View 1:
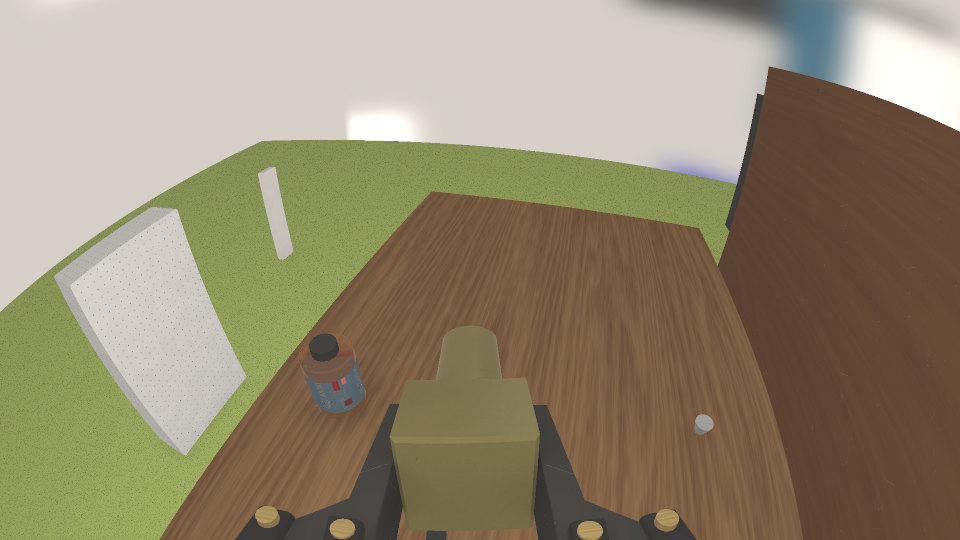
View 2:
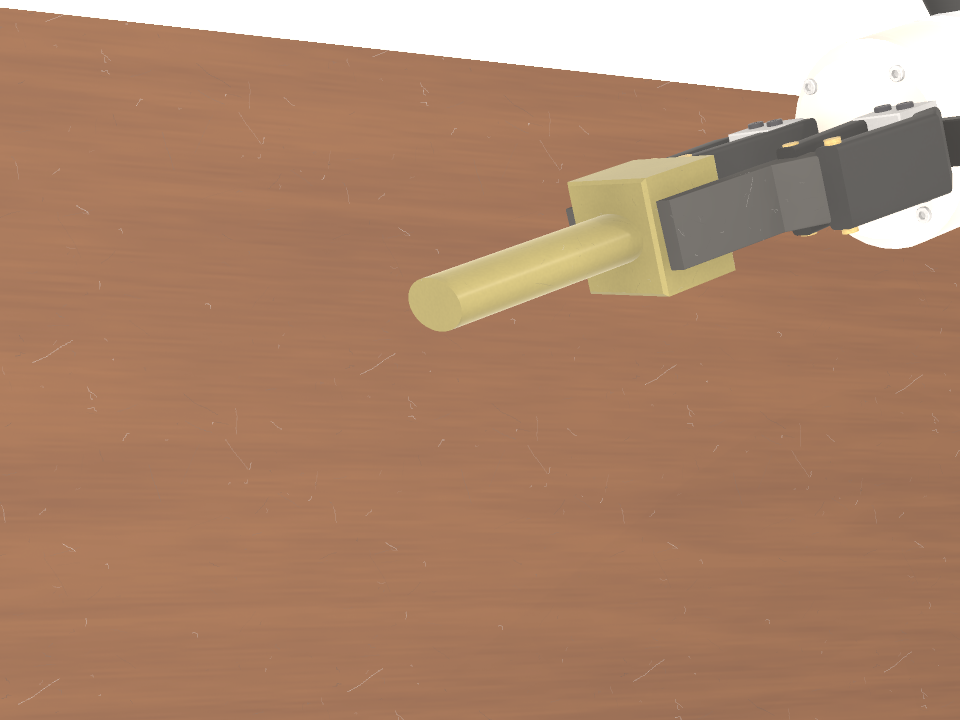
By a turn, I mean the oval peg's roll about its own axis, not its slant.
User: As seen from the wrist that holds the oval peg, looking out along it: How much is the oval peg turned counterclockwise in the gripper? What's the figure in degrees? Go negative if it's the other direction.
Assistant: +2
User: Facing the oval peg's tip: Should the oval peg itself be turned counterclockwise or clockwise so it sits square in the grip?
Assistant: Counterclockwise
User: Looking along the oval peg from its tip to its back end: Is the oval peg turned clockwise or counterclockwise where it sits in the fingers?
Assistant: Clockwise
